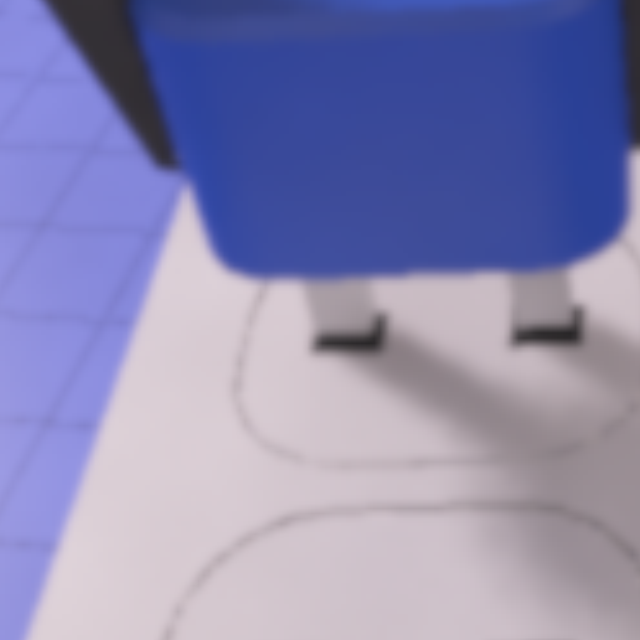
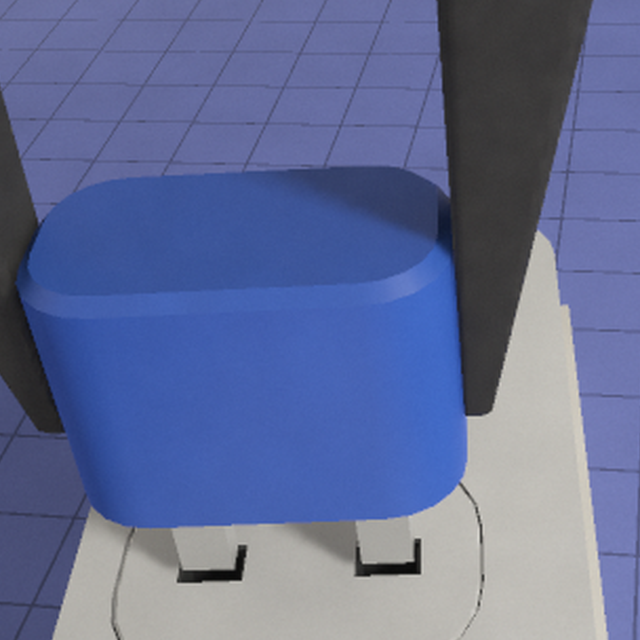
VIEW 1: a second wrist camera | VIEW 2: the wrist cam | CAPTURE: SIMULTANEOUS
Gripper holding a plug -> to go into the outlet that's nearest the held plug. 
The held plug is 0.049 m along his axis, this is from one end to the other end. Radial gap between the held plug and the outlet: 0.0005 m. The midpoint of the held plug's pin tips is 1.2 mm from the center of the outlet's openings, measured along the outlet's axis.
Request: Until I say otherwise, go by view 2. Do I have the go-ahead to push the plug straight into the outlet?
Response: Yes. It's lined up and straight, so slide it straight in.

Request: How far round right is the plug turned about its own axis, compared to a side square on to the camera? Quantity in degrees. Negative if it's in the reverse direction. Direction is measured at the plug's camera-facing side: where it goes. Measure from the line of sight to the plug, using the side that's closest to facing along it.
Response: -13.2
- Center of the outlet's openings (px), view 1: (448, 329)
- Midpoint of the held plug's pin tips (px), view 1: (445, 319)
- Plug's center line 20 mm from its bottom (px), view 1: (420, 183)
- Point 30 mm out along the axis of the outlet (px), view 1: (409, 119)
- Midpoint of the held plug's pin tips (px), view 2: (299, 556)
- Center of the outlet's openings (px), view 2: (300, 560)
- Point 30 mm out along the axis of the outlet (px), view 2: (264, 377)
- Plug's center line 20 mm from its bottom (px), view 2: (277, 438)
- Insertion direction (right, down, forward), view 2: [0.06, 0.77, 0.64]
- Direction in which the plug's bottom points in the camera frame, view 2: [0.06, 0.77, 0.64]
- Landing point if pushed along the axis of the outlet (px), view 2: (301, 563)
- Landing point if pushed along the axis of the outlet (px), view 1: (447, 326)

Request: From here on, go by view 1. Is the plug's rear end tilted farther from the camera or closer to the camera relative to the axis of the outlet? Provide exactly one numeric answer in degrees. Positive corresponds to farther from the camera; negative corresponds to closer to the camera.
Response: 0.0
